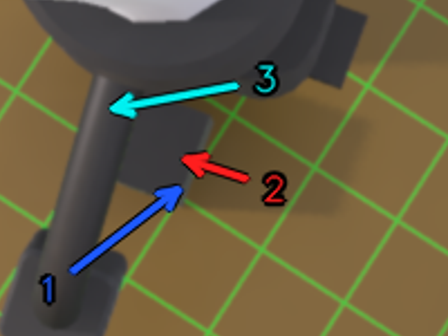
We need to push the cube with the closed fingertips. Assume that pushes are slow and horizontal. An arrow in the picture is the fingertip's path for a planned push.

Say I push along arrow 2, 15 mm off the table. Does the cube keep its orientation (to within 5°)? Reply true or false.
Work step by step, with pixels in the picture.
The push goes from (245, 178) to (186, 159).
In the picture, it goes mostly left.
The center of mass is at (152, 146).
The push's line passes through the center of mass.
Pushing left, through the center of mass, slides it with almost no turn.
Answer: true
